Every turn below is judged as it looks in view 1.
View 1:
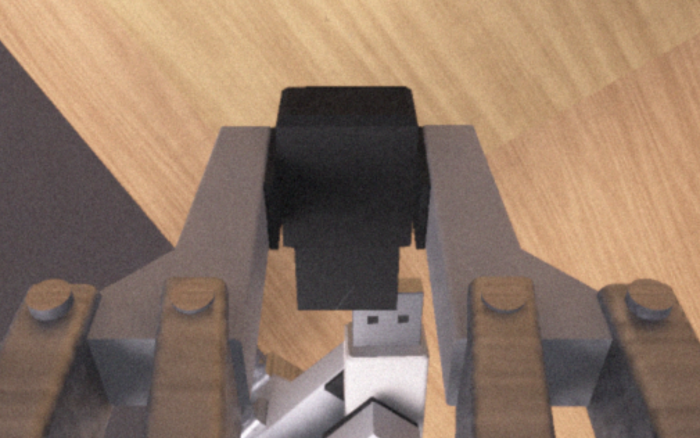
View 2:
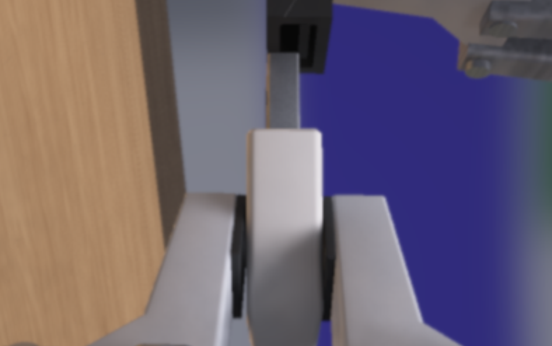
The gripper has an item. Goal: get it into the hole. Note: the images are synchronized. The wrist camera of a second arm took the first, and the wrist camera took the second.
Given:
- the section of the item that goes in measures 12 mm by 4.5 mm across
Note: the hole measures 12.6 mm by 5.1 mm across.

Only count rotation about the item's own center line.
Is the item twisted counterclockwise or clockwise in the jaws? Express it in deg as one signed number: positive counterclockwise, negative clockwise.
2.4
